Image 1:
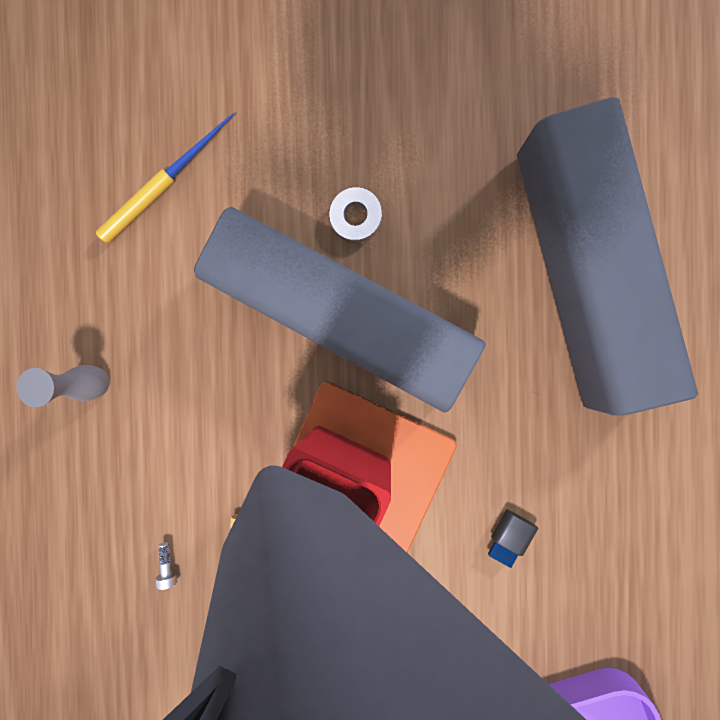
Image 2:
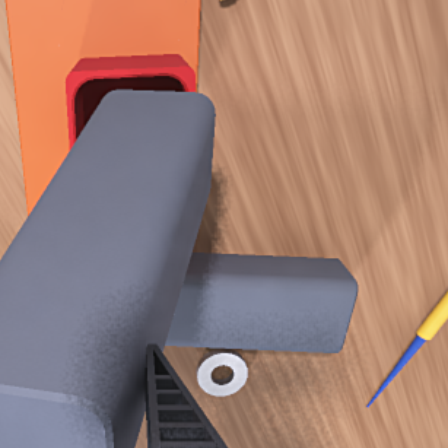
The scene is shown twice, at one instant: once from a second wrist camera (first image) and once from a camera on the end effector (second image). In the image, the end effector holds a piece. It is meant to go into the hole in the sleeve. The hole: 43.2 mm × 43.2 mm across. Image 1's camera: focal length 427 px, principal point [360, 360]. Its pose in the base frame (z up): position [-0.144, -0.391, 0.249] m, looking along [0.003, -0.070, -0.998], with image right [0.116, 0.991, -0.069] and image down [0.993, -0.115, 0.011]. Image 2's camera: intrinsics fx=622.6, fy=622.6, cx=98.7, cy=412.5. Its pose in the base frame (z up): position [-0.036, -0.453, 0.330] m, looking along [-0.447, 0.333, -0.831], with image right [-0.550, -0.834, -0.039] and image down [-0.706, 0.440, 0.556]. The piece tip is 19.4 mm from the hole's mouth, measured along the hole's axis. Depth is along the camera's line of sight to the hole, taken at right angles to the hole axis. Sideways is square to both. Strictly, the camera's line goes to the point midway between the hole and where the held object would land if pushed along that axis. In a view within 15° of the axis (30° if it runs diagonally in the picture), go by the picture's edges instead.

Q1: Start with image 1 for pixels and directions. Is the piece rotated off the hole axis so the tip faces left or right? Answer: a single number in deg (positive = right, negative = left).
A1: -13
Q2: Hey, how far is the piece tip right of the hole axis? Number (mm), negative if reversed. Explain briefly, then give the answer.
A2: Tip at [288, 529], hole at [319, 520]
Gap along the axis ≈ 19.4 mm
Pushed straight in, it lands at [299, 511]
Its miss has a component of 22.1 px left
Scale that way ≈ 2.31 px/mm
Offset = 22.1 / 2.31 = 9.6 mm
=> -9.6
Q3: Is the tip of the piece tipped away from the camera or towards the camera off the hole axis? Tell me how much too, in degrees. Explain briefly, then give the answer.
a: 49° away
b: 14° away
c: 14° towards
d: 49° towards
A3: Tip at [288, 529]
50 mm back along its center line: [303, 578]
If it were straight, that would be at [245, 604]
The difference has a component of 43.7 px towards the camera
At about 3.55 px/mm, that's 43.7 / 3.55 = 12.3 mm
Its back end leans asin(12.3 / 50) = 14° that way, so its tip points away from the camera
=> b
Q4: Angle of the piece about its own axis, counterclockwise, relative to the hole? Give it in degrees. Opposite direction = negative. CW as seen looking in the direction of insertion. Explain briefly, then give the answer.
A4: Across its tip, its midline runs from [242, 510] to [333, 547]
Matched to the hole, that would run from [242, 511] to [333, 546]
So it's rolled about 1° clockwise
=> -1
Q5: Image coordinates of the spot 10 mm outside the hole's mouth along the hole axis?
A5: [315, 530]
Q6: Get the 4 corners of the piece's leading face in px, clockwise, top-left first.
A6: [265, 463], [352, 500], [312, 596], [218, 560]
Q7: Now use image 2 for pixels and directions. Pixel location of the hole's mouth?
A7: [130, 139]
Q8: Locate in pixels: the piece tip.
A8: [157, 148]
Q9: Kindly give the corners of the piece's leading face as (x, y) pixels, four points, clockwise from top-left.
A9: [103, 91], [213, 95], [206, 201], [109, 194]
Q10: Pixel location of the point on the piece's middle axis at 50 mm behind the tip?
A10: [125, 220]
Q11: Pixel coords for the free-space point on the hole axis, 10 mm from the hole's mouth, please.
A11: [131, 144]
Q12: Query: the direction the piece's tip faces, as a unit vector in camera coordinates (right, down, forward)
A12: [0.26, -0.72, 0.64]
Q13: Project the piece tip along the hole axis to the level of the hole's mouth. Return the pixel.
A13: [155, 138]
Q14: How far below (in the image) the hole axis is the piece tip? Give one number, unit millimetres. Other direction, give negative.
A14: -0.4
